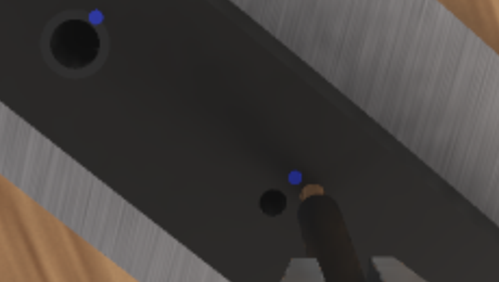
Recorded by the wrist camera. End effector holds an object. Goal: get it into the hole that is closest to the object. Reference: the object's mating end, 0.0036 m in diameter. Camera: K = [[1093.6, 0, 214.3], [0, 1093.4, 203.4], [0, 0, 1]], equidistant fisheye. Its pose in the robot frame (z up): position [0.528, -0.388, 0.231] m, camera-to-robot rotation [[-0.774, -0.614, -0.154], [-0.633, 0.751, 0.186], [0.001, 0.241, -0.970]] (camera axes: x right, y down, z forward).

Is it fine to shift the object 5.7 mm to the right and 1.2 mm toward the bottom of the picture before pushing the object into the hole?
No. That move goes the wrong way. Tilt the object's rear end 3° toward the top of the picture, pivoting on its tip. Move the object 5.7 mm to the left and 1.2 mm toward the bottom of the picture. Then push it straight in.

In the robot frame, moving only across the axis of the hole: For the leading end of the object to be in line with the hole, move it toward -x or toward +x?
+x

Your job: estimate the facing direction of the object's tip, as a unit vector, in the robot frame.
[0.04, -0.04, -1.00]

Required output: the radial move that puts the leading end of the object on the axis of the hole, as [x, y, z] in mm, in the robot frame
[3.6, 4.6, 0.0]

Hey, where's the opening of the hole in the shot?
[273, 202]

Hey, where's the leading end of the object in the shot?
[312, 195]

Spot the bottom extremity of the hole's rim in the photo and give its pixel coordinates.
[273, 215]

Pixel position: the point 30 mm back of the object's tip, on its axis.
[335, 268]

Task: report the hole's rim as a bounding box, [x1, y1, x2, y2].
[259, 189, 286, 215]

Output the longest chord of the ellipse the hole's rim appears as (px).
27 px

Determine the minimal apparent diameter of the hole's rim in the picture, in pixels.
26 px

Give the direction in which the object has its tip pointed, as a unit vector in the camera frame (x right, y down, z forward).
[0.00, -0.30, 0.95]

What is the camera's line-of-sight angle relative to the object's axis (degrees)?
18°

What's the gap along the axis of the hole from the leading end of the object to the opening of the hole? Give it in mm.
Unclear from nearly end-on: about 0 to 9 mm. A side view would help.

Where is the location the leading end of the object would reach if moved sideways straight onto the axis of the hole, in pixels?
[273, 203]

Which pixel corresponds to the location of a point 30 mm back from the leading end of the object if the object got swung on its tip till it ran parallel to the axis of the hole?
[335, 254]

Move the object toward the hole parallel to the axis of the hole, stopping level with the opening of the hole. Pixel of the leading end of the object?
[312, 194]

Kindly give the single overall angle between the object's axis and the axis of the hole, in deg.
3°
